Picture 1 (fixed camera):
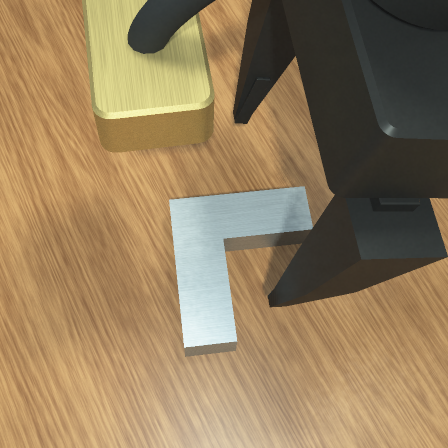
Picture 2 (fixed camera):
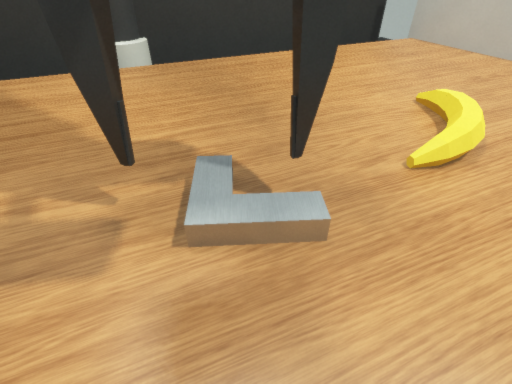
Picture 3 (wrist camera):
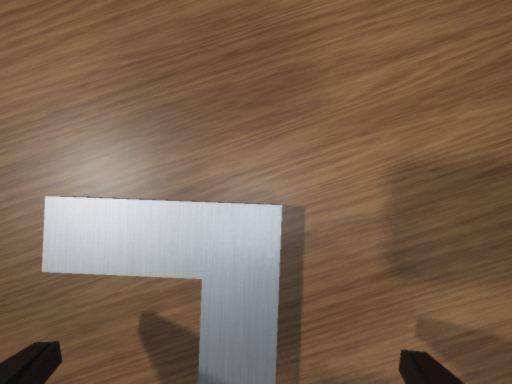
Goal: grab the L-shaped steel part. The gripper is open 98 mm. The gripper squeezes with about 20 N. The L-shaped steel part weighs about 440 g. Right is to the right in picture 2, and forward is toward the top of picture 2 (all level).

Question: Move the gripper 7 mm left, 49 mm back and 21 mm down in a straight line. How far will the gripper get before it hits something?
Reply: About 33 mm
